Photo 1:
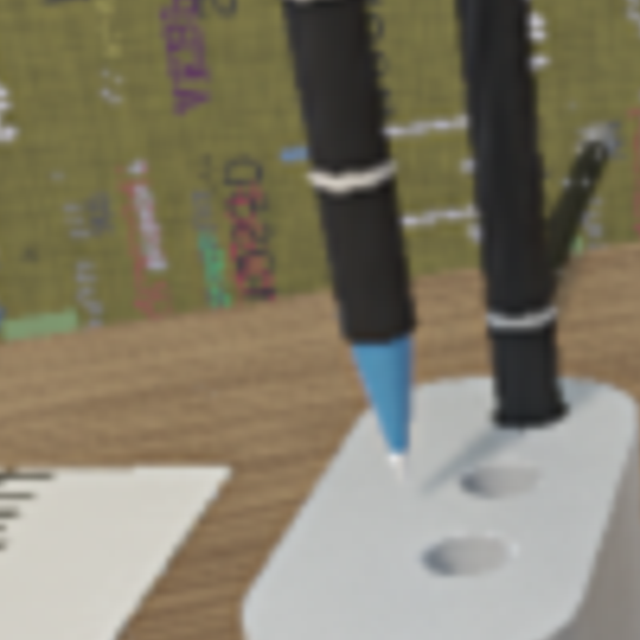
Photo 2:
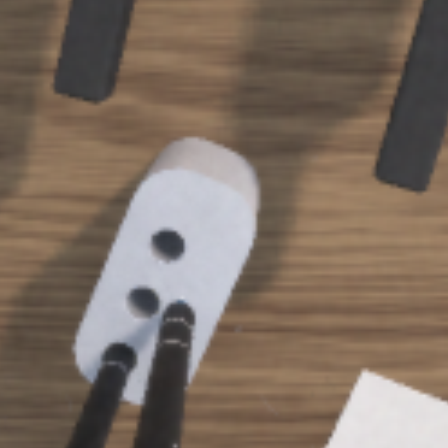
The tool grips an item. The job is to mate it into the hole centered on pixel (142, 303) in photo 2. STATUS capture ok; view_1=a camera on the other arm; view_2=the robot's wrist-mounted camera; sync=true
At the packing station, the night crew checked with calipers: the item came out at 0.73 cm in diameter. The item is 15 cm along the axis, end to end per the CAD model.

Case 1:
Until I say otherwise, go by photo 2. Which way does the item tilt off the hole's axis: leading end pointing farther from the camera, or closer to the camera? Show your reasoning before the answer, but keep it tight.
Leading end at x=181, y=299
50 mm back along its center line: x=171, y=358
If it were straight, that would be at x=161, y=374
The difference has a component of 18.2 px closer to the camera
At about 4.71 px/mm, that's 18.2 / 4.71 = 3.9 mm
Its rear end leans asin(3.9 / 50) = 4° that way, so its leading end points farther from the camera
Answer: farther
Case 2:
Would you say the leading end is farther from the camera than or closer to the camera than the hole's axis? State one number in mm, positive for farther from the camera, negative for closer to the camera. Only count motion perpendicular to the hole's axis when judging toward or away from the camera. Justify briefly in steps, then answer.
Photo 2: leading end at x=181, y=299, hole at x=142, y=303
Photo 1: leading end at x=405, y=485, hole at x=500, y=477
Let g be the gap along the axis, d the offset away from photo 2's camera, and s the offset to the right in photo 2
s ≈ 8.6 mm
In photo 2 it looks -4.4 mm out along the axis: 0.32 g + 0.95 d - 0.05 s = -4.4
In photo 1 it looks 0.2 mm out along the axis: 0.9 g + 0.43 d + 0.07 s = 0.2
Solving: g = 1.8 mm, d = -4.8 mm
Answer: -4.8
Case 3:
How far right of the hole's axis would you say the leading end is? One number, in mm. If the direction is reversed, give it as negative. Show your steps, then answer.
Leading end at x=181, y=299, hole at x=142, y=303
Gap along the axis ≈ 1.8 mm
Pushed straight in, it lands at x=182, y=297
Its miss has a component of 35.6 px right
Scale that way ≈ 4.13 px/mm
Offset = 35.6 / 4.13 = 8.6 mm
Answer: 8.6
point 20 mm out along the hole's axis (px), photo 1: x=482, y=289
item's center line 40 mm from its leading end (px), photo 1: x=339, y=91
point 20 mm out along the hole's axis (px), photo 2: x=132, y=330
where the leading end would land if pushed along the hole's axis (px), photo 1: x=407, y=502
